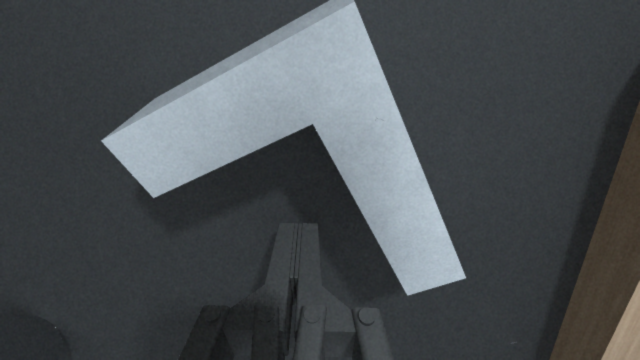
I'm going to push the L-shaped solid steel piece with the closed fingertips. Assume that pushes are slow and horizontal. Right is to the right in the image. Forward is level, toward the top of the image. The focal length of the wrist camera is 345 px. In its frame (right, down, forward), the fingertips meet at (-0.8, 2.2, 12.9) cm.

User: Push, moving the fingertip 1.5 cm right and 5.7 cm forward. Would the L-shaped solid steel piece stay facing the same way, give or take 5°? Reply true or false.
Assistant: false
